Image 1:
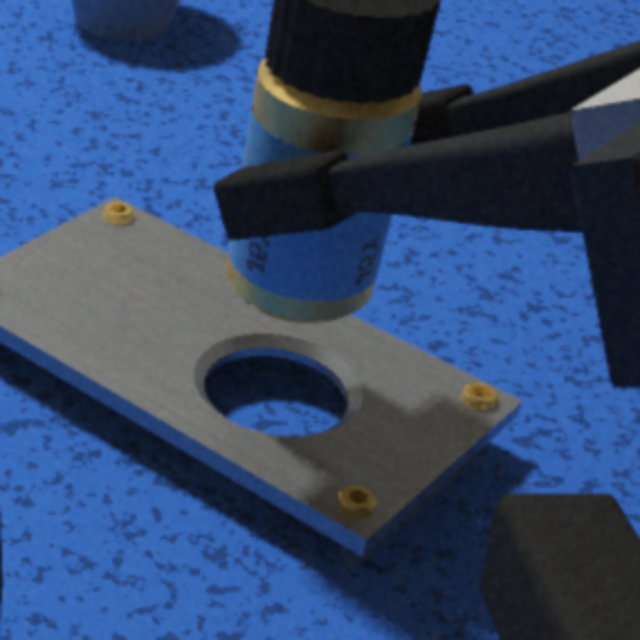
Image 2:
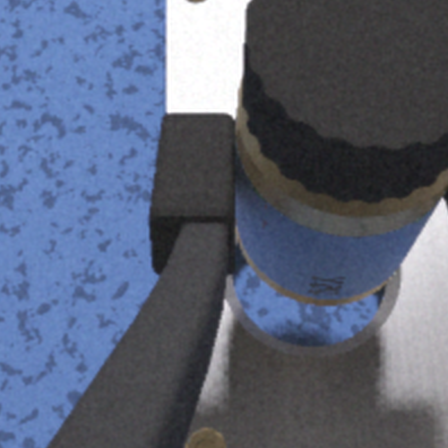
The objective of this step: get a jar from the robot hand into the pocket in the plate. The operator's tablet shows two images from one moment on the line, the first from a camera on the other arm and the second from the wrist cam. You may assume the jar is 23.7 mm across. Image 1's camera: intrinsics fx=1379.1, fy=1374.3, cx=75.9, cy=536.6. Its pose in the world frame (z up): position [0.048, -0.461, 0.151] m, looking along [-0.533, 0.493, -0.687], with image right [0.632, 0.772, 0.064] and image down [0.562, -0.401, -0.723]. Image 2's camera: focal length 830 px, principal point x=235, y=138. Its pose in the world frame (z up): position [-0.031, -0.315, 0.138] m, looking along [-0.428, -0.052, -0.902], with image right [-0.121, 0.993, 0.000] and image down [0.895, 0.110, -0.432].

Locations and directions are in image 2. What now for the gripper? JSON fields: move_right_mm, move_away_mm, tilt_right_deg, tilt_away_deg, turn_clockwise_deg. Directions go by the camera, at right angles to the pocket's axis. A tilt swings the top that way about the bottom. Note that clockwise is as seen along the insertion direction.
{"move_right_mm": 0.0, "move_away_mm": 0.0, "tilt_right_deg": 0, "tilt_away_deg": 0, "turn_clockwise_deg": 0}
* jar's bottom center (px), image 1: x=297, y=288
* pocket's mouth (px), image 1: x=277, y=382
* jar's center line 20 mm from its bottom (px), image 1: x=320, y=176
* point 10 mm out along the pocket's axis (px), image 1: x=287, y=334
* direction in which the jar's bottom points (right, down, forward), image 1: [-0.06, 0.72, 0.69]
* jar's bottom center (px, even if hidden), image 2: x=321, y=225
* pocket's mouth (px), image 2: x=310, y=265
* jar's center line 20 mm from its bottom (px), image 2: x=337, y=167
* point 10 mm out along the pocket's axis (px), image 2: x=315, y=245
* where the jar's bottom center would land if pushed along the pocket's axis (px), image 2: x=310, y=265
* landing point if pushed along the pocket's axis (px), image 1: x=277, y=382
